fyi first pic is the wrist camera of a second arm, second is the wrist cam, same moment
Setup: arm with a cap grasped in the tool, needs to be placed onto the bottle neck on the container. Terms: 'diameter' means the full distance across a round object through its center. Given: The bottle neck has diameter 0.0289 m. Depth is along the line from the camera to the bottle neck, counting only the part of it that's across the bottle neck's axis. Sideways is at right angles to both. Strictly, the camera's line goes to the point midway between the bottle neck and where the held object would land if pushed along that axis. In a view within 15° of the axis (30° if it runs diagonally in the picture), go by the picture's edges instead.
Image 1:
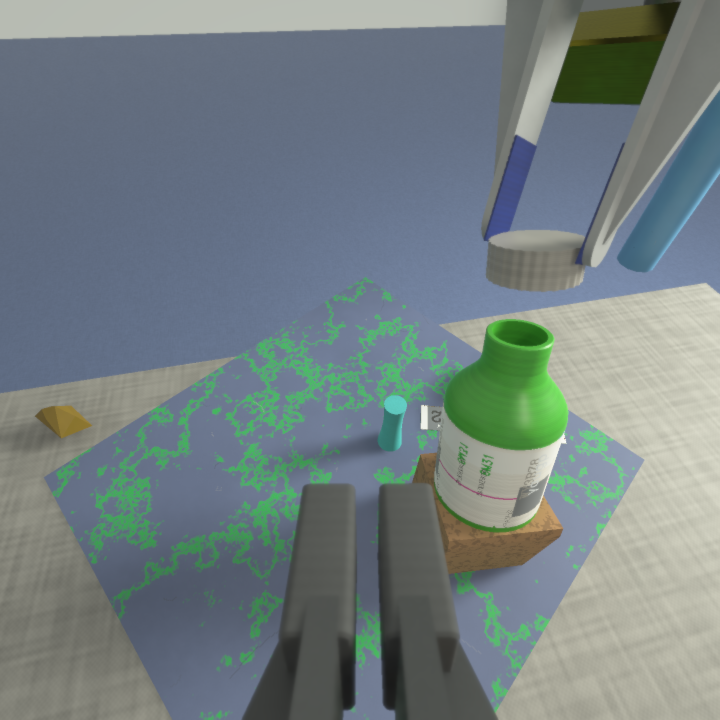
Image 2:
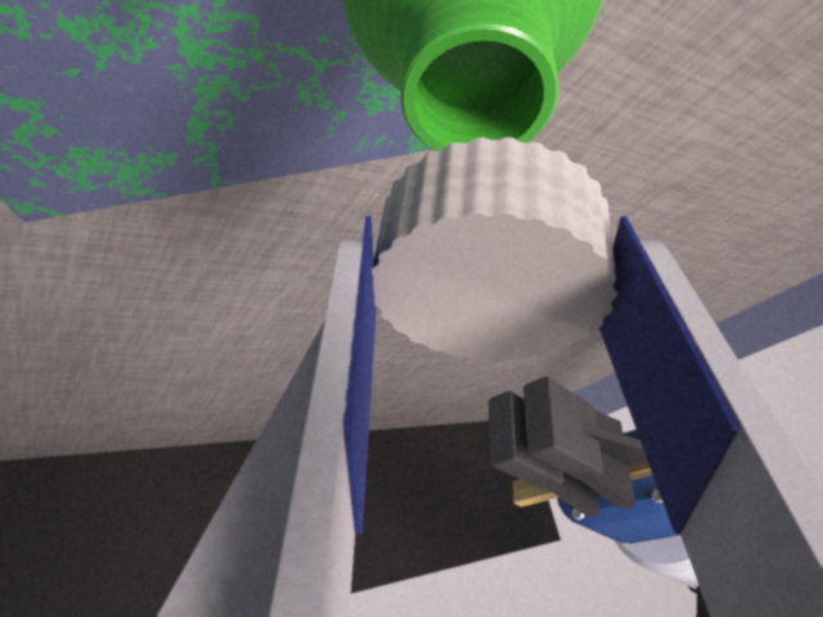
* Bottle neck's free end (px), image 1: x=519, y=332
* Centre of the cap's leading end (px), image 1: x=532, y=276
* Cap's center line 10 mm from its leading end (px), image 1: x=535, y=251
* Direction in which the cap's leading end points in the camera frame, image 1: [0.07, 0.88, 0.48]
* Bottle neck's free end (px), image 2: x=478, y=101
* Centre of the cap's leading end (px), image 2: x=492, y=227
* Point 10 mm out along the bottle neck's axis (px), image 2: x=480, y=136
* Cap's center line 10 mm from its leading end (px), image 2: x=490, y=274
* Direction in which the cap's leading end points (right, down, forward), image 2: [0.11, -0.81, 0.58]
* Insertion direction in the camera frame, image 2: [0.03, -0.82, 0.58]
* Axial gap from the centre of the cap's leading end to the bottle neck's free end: 27.7 mm
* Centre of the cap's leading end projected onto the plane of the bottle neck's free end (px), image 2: x=485, y=119
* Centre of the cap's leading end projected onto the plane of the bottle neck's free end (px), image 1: x=518, y=337
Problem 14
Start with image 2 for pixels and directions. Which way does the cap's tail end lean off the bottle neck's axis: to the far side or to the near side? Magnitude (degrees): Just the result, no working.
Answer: Near side, 1°
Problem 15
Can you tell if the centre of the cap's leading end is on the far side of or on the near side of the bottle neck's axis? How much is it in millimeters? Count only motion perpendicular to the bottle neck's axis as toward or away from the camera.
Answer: Far side, 4.2 mm
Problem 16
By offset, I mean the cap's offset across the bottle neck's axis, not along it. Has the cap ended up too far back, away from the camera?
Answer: Yes
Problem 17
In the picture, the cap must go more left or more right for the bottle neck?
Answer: More left
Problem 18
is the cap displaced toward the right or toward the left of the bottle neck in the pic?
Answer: toward the right
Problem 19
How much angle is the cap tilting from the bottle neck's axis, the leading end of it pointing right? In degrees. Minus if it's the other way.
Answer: 5
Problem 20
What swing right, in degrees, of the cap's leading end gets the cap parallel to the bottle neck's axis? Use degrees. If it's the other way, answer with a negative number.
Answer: -5
